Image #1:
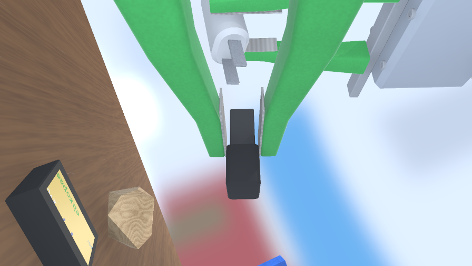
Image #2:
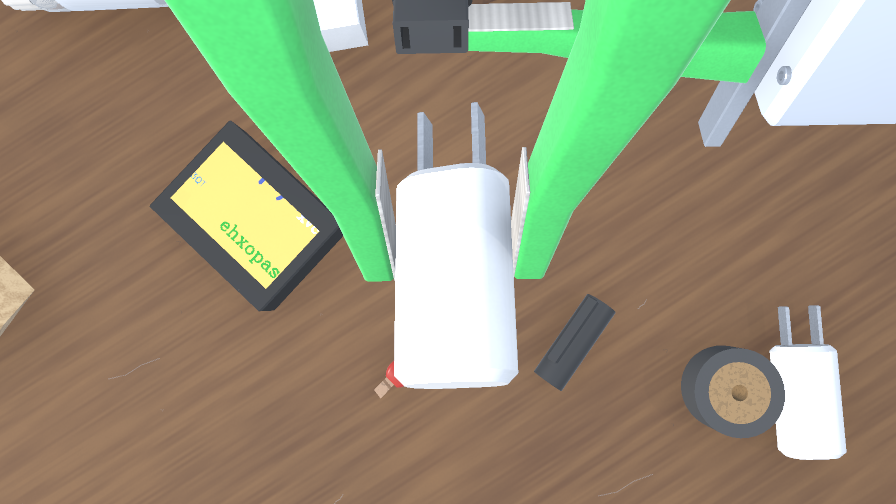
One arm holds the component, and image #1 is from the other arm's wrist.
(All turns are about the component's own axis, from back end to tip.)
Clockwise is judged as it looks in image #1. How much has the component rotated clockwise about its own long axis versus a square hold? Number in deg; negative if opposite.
+17.0
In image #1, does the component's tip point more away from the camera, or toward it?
Toward
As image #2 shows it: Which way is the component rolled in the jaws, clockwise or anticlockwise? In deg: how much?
Anticlockwise, 17.0°
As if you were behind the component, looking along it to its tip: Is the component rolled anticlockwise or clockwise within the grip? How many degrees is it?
Anticlockwise, 17.0°
